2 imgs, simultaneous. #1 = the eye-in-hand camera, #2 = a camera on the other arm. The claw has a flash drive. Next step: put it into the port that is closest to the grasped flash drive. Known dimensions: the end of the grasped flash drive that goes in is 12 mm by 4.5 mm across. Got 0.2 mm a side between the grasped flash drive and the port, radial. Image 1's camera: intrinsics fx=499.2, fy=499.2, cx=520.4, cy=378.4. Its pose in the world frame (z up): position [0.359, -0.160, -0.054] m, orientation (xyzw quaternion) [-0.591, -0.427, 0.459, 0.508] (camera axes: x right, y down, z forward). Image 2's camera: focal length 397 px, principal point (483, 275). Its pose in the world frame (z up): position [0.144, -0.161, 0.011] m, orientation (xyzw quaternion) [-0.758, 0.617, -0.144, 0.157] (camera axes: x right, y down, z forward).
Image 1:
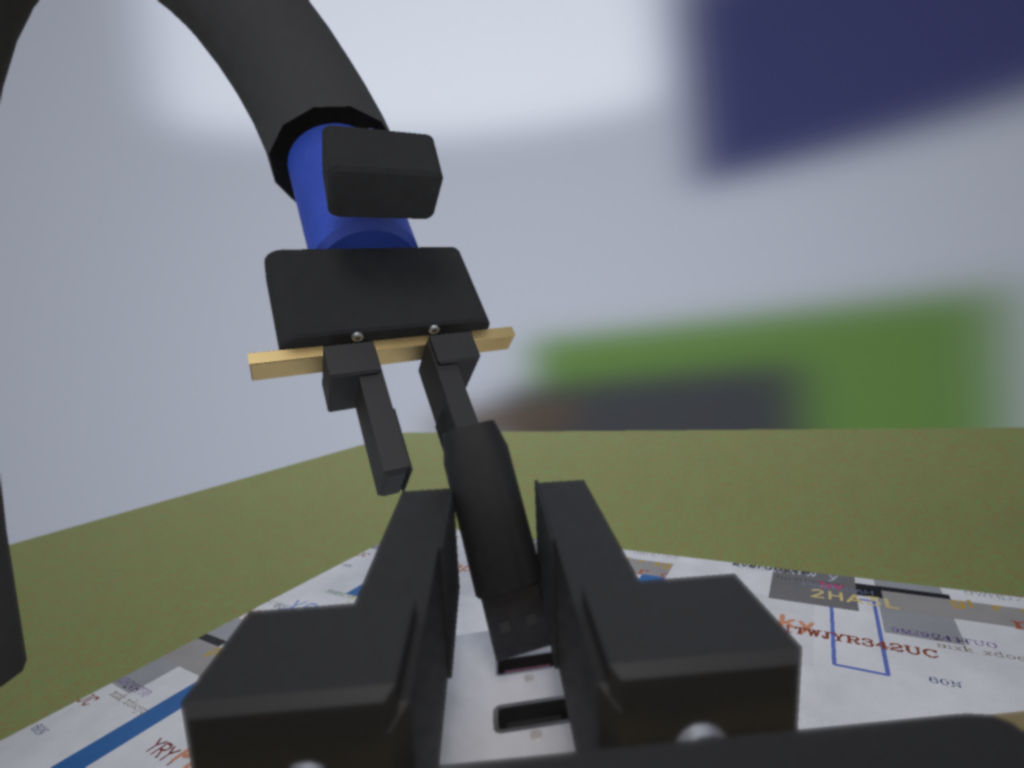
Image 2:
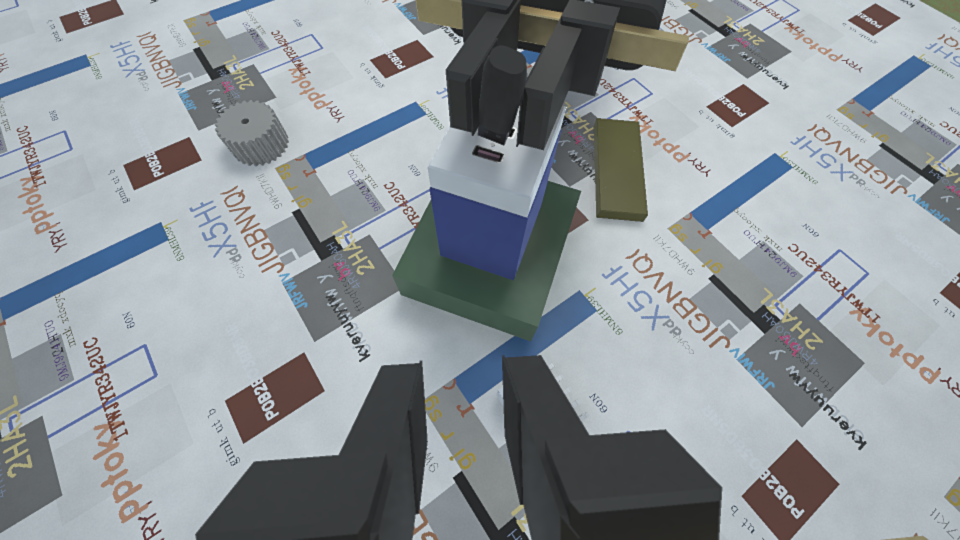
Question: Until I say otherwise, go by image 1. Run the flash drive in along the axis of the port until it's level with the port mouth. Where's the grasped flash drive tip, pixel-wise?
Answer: (528, 677)
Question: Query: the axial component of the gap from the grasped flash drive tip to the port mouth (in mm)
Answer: 6
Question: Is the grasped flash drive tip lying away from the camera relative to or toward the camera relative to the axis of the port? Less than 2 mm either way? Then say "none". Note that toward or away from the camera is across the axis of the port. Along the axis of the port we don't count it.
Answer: Toward
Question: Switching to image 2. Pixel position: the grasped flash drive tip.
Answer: (492, 136)
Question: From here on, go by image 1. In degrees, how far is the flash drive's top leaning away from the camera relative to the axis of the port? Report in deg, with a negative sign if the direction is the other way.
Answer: 14
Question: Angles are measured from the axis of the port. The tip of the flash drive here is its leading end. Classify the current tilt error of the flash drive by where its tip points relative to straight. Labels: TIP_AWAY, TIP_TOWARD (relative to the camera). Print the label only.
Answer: TIP_TOWARD
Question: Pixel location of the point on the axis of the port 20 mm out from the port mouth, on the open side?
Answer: (516, 570)
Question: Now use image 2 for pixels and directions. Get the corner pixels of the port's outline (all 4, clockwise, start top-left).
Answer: (476, 145), (504, 153), (500, 162), (472, 154)
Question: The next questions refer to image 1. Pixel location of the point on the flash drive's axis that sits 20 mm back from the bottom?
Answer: (499, 548)
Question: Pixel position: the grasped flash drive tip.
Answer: (525, 649)
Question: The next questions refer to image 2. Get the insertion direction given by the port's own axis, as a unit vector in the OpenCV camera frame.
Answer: [-0.02, 0.42, 0.91]
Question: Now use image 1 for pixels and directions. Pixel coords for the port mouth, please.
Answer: (527, 663)
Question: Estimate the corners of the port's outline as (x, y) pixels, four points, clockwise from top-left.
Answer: (497, 660), (554, 651), (557, 666), (497, 675)
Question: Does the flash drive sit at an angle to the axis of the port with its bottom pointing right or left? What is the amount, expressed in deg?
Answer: 8° right
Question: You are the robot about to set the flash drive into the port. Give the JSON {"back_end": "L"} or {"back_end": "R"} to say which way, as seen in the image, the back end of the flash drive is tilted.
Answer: {"back_end": "L"}
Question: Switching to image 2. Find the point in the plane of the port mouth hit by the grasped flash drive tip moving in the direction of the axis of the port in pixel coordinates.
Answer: (492, 146)
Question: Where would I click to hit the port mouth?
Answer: (488, 154)
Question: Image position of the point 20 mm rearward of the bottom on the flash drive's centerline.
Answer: (498, 108)
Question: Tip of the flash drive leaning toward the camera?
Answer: No
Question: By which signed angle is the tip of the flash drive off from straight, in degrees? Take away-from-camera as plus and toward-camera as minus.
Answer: +16°
